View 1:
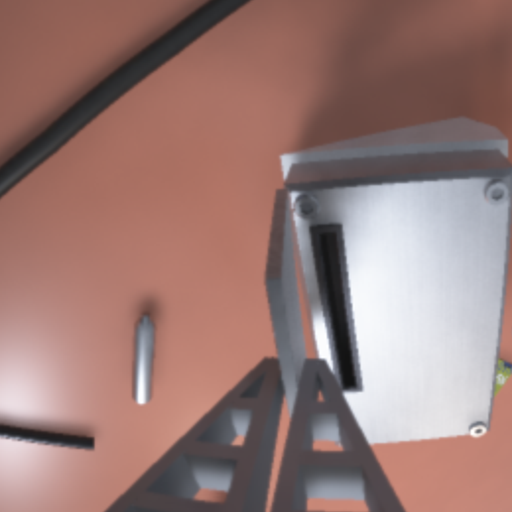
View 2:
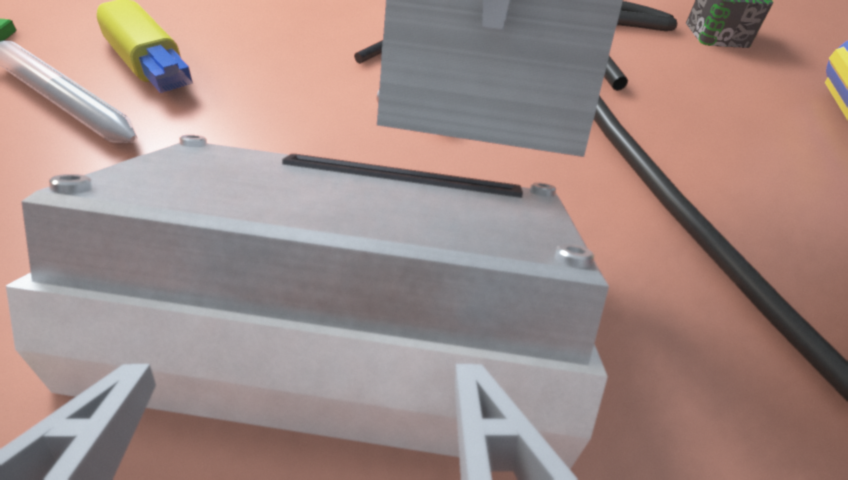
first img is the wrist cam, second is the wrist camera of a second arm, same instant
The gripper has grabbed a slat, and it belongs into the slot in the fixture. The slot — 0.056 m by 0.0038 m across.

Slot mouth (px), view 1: [338, 320]
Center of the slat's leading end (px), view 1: [293, 290]
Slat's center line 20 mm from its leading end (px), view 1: [292, 341]
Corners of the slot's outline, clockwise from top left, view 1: [319, 235], [333, 234], [355, 387], [343, 388]
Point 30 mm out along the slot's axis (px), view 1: [336, 398]
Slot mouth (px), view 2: [403, 172]
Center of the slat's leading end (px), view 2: [478, 140]
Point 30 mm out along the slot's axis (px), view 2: [417, 48]
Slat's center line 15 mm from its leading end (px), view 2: [487, 82]
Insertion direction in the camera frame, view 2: [-0.12, 0.93, 0.34]
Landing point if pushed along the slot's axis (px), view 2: [473, 174]
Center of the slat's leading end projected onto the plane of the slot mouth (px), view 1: [296, 270]
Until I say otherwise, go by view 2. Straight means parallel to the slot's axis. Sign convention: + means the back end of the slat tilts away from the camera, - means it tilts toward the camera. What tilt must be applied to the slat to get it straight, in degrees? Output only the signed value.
+6
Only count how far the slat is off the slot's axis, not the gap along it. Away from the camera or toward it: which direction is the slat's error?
Away from the camera.
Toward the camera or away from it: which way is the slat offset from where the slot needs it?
Away
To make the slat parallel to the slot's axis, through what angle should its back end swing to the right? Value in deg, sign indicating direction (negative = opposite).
0
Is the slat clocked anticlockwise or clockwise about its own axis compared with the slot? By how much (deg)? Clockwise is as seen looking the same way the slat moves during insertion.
4 deg clockwise
